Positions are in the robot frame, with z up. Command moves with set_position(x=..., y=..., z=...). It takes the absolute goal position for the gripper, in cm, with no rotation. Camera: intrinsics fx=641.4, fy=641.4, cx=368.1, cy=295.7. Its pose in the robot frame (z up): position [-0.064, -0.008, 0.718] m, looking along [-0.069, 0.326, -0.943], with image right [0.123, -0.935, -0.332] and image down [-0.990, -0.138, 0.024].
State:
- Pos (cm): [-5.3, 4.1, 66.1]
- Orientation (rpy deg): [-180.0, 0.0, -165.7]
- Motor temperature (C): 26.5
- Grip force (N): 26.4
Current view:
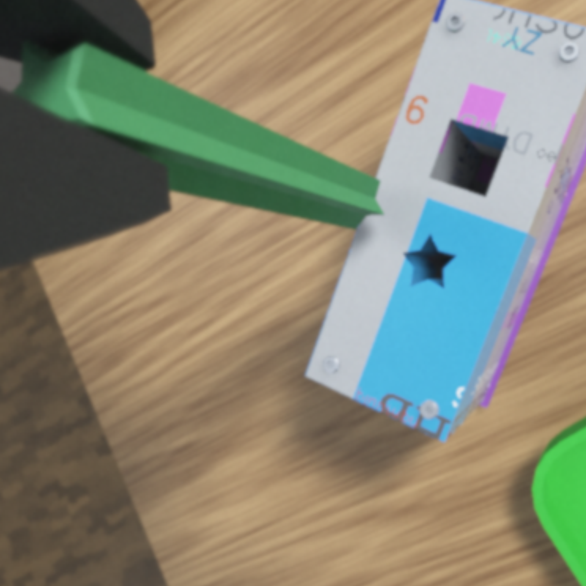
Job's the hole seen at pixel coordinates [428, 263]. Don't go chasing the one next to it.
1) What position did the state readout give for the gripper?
[-5.3, 4.1, 66.1]
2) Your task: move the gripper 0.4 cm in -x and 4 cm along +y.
set_position(x=-5.7, y=8.1, z=66.1)
